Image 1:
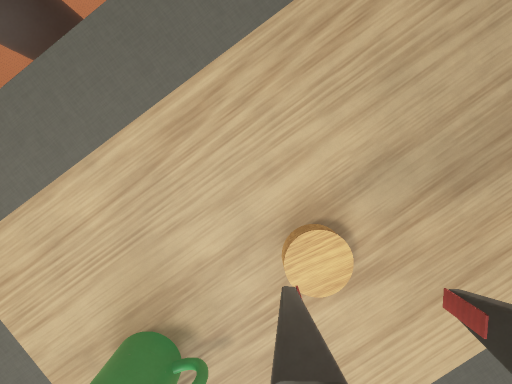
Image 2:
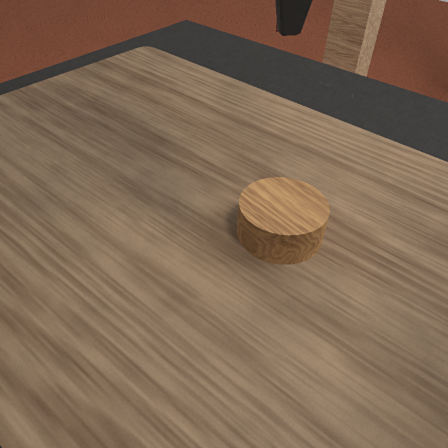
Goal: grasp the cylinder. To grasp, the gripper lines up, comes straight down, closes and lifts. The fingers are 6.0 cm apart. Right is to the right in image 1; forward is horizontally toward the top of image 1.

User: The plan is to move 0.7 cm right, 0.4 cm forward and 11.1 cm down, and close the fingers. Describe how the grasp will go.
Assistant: The fingers miss it, and close on air.

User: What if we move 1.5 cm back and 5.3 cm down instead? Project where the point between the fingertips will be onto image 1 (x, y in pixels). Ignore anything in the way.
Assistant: (335, 280)

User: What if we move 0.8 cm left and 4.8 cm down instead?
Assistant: (323, 259)
